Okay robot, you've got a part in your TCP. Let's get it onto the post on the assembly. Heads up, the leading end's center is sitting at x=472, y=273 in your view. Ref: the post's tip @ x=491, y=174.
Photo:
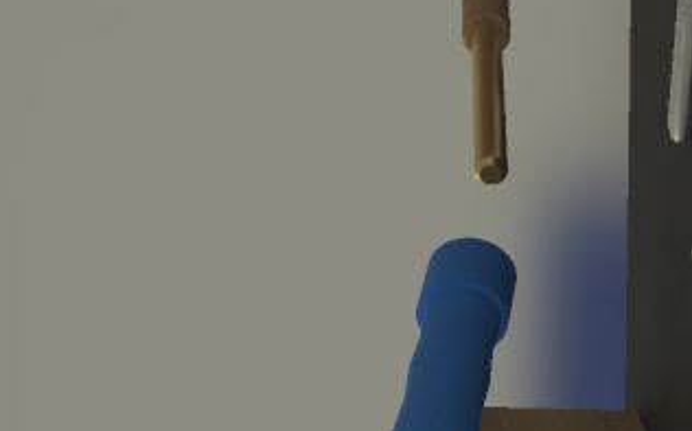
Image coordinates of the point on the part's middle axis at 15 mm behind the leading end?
x=456, y=343
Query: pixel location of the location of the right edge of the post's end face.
x=502, y=173
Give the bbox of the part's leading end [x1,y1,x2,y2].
[427, 236, 516, 308]
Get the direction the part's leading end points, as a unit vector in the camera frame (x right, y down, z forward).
[0.19, -0.73, 0.65]
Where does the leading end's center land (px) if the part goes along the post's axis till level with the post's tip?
x=470, y=174
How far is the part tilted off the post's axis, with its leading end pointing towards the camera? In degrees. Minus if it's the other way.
-3.1
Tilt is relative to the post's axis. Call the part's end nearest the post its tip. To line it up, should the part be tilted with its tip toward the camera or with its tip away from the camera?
Tilt it 3.1° with its tip toward the camera.
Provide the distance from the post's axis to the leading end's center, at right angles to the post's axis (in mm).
3
